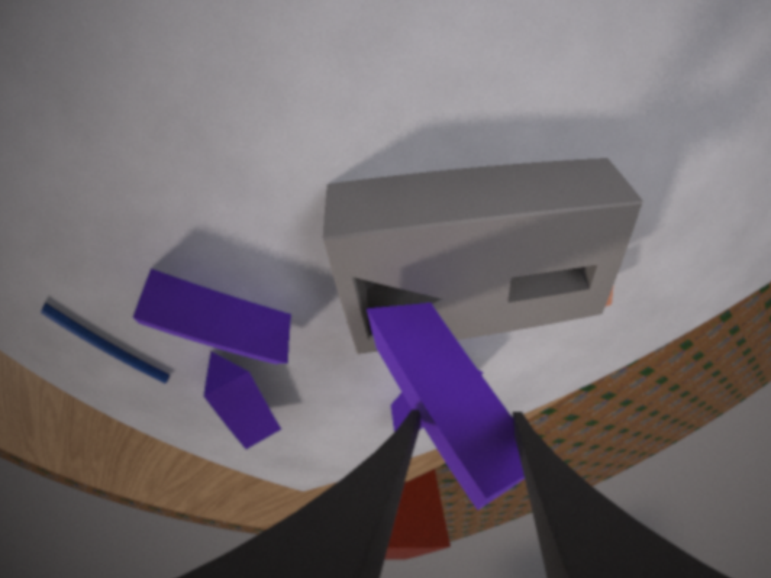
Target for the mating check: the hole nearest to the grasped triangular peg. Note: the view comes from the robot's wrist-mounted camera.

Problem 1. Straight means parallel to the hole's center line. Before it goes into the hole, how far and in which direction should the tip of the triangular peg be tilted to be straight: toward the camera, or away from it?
6° away from the camera
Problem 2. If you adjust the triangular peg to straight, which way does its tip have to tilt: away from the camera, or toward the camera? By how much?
Away from the camera, 6 degrees
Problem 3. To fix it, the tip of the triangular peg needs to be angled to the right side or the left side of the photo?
It needs to be angled to the right side.
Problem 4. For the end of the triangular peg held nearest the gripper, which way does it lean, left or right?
right
